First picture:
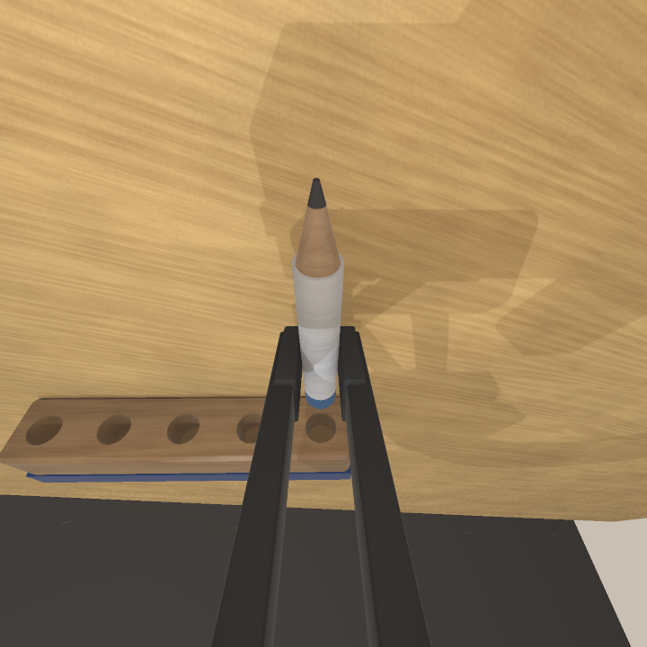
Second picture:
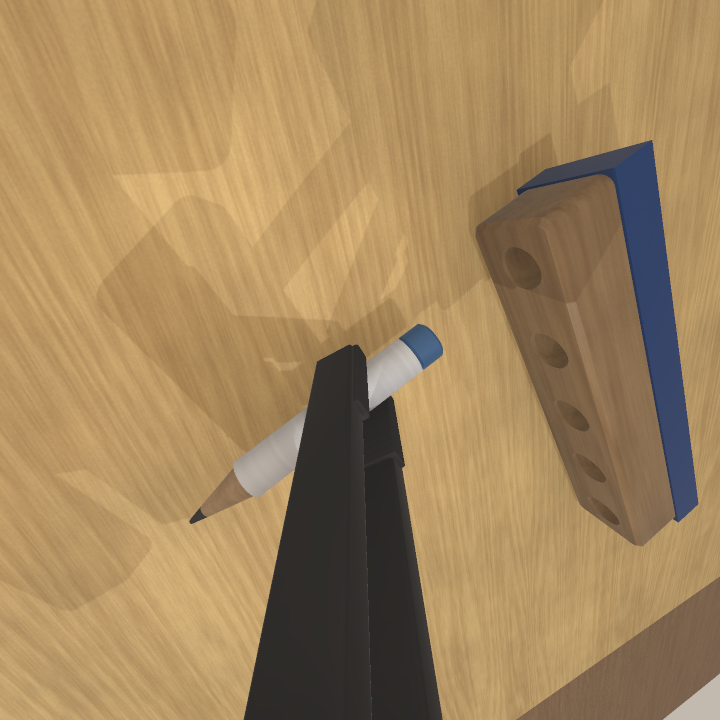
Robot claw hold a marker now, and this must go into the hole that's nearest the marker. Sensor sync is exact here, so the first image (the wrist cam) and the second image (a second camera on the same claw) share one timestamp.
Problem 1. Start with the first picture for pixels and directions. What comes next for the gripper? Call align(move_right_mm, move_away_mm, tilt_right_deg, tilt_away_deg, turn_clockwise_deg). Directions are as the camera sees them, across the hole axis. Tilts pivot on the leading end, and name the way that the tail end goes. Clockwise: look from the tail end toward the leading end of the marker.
align(0.1, 1.3, 1, 0, 0)

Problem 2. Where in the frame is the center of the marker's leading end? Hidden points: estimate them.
[320, 395]

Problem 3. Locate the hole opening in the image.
[320, 427]

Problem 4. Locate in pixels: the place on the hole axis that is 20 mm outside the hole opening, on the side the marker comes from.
[320, 412]

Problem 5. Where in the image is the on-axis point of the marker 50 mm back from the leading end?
[319, 324]

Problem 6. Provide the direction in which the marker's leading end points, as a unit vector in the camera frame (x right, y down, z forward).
[0.00, 0.64, 0.77]

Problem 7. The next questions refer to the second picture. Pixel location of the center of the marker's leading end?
[431, 338]

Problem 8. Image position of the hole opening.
[520, 269]

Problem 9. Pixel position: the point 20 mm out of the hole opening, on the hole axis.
[477, 301]

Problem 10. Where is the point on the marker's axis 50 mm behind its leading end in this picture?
[311, 429]

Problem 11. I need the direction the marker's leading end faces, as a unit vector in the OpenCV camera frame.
[0.80, -0.60, 0.10]

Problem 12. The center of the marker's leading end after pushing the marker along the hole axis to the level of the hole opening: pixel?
[523, 269]

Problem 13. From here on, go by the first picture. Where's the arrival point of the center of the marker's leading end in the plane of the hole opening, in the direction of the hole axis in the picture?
[320, 429]

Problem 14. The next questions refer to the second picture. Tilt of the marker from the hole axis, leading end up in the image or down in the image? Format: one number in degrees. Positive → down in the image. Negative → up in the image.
0
